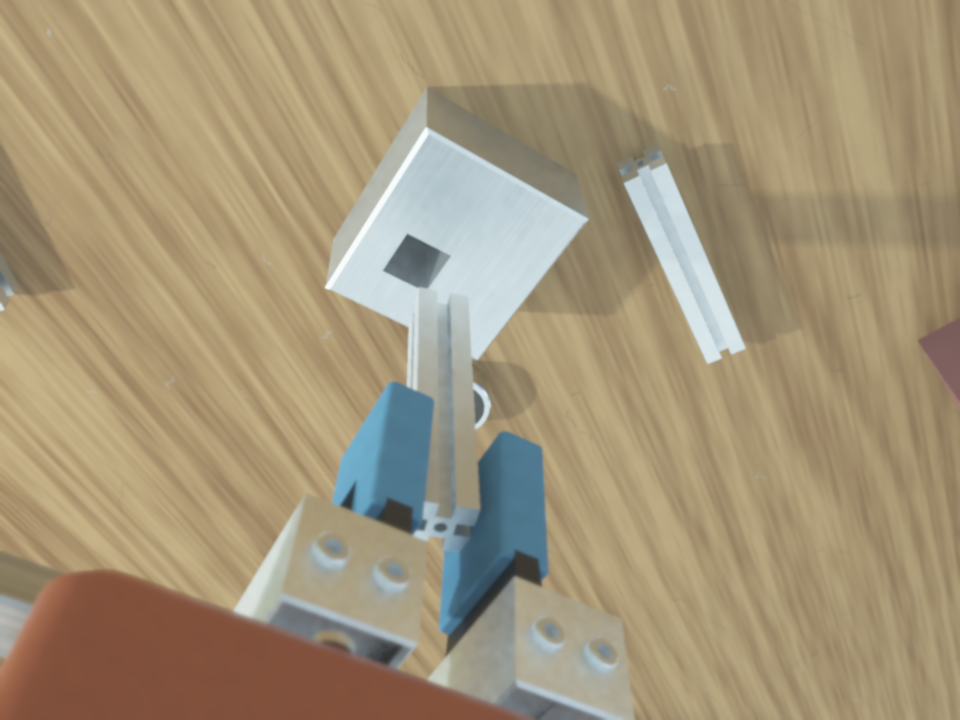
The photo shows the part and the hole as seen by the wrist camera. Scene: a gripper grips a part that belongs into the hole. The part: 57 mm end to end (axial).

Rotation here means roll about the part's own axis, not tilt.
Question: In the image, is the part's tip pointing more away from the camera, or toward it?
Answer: Away
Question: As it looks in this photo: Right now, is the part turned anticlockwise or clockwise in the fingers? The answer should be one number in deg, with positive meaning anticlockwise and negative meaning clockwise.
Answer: 15
